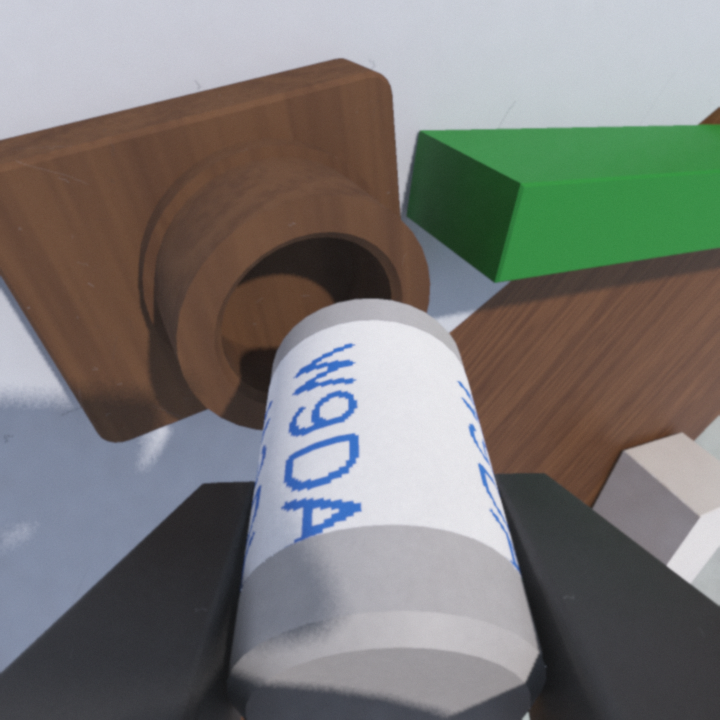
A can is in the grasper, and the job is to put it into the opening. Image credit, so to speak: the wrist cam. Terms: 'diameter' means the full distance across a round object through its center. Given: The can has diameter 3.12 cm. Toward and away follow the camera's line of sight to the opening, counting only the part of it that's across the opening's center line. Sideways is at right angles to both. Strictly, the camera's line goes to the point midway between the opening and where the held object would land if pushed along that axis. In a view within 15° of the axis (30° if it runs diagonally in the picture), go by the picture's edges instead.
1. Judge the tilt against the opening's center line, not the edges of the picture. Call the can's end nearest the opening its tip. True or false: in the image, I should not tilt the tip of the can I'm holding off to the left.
False
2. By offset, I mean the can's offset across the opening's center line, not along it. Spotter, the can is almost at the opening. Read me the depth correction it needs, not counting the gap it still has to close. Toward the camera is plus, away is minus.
+4 mm
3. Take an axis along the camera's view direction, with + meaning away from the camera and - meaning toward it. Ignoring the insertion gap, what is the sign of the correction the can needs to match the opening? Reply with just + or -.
-
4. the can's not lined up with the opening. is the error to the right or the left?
to the right
